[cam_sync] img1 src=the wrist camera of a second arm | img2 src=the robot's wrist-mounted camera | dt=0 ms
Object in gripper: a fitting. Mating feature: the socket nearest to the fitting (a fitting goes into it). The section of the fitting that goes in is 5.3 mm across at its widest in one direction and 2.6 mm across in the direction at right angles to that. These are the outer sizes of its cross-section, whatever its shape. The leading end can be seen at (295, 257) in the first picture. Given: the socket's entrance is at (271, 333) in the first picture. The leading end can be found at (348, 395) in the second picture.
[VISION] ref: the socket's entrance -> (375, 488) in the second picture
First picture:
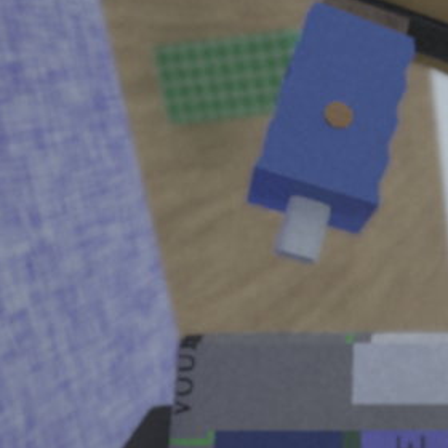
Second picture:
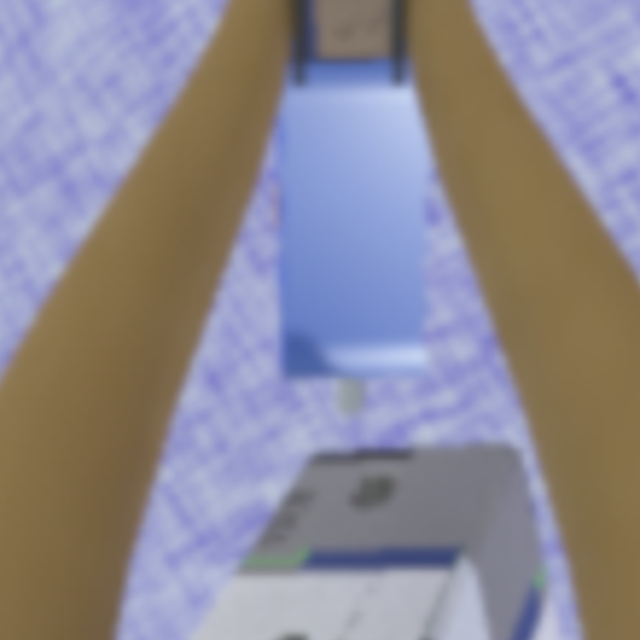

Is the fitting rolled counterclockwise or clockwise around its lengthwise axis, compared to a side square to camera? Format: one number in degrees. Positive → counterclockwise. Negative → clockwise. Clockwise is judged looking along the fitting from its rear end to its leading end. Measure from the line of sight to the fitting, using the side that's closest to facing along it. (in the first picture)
3
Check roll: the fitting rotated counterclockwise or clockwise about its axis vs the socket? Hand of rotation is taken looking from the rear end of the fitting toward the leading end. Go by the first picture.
Counterclockwise
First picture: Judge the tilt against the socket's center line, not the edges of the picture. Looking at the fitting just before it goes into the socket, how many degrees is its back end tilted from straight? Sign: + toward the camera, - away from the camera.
-12°
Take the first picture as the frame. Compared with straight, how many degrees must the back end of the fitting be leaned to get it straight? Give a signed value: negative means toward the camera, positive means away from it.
-12°
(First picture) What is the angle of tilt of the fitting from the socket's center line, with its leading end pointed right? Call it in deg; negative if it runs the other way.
-13
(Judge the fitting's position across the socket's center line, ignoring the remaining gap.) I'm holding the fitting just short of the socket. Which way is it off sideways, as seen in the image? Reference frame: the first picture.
Right.
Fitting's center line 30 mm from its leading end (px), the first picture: (350, 64)
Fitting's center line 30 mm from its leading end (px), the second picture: (348, 68)
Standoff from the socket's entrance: 9.1 mm
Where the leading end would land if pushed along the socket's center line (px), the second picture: (371, 502)
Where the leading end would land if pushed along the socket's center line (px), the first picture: (291, 333)
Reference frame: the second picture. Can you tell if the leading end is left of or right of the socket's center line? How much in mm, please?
Left, 0.6 mm
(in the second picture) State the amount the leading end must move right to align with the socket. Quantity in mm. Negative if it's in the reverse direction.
0.6
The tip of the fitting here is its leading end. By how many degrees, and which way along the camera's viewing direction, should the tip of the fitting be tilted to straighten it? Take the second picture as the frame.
14° toward the camera
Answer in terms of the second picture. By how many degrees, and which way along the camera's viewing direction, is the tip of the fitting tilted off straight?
14° away from the camera
